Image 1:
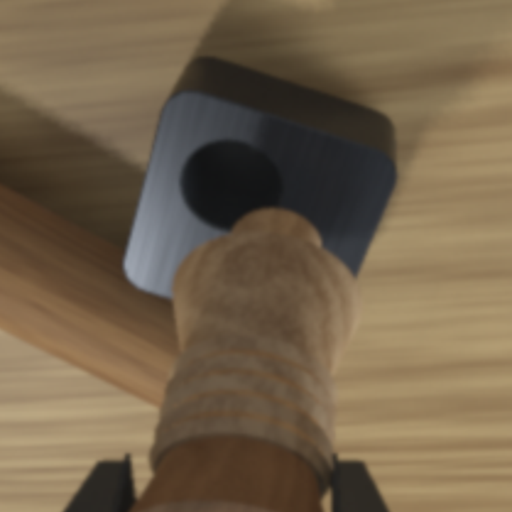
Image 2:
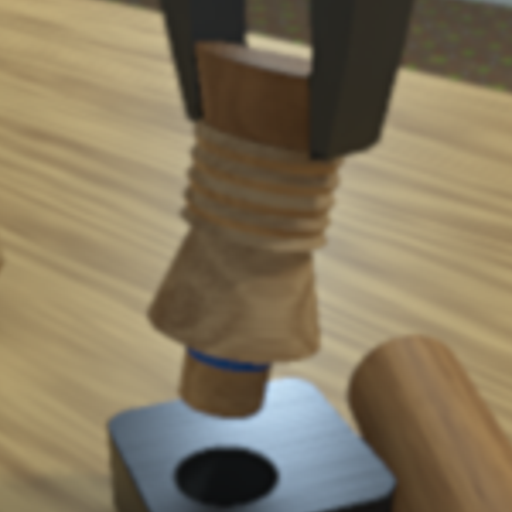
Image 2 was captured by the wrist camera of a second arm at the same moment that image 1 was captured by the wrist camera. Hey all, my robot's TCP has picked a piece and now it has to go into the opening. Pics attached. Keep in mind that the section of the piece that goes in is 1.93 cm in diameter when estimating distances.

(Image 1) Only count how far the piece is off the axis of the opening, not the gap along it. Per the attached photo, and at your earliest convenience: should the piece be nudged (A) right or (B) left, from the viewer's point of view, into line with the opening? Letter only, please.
B

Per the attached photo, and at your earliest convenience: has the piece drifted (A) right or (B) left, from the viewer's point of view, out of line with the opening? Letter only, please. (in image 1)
A

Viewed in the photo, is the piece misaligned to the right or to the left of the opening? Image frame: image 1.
Right

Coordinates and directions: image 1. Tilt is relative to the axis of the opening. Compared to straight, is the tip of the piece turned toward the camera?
Yes

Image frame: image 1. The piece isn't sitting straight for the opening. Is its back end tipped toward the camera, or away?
Away

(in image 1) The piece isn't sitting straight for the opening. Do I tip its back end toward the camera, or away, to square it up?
Toward

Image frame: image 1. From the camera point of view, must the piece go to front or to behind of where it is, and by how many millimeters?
To front, 4.1 mm
